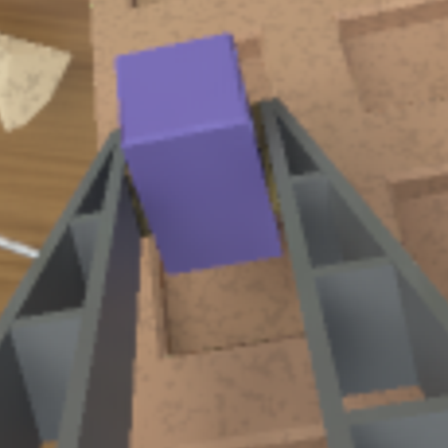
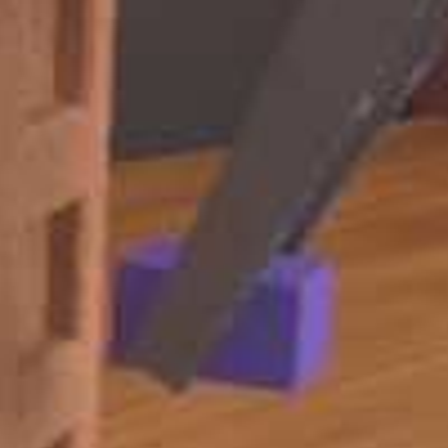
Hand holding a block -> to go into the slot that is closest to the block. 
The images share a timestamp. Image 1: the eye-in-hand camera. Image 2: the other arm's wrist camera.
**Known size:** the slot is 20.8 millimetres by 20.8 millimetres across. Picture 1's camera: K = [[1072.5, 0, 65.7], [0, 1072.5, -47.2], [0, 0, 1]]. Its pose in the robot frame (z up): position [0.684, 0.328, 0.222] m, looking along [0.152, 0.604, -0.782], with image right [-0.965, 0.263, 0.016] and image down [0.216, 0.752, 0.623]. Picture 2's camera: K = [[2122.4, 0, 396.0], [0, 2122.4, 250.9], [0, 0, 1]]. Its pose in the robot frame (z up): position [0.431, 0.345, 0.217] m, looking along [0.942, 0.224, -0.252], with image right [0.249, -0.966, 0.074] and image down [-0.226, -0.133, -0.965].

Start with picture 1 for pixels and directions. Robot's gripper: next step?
It's lined up and straight, so guide it straight in.
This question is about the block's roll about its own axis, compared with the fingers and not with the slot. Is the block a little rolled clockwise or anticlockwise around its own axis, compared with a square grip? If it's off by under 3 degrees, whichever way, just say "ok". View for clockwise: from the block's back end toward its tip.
ok
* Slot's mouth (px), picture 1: (232, 270)
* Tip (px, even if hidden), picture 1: (218, 220)
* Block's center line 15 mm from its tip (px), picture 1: (196, 147)
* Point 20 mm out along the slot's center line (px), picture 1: (205, 179)
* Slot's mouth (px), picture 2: (53, 288)
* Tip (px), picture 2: (130, 299)
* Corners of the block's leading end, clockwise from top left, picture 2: (113, 263), (150, 241), (145, 333), (109, 360)
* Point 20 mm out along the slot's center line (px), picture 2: (190, 308)
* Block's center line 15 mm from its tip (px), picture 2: (234, 315)
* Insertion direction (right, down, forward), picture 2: [-0.97, -0.13, 0.22]
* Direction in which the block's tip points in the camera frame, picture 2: [-0.97, -0.13, 0.22]
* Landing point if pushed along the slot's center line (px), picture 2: (53, 288)
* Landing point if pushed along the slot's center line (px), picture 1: (232, 270)
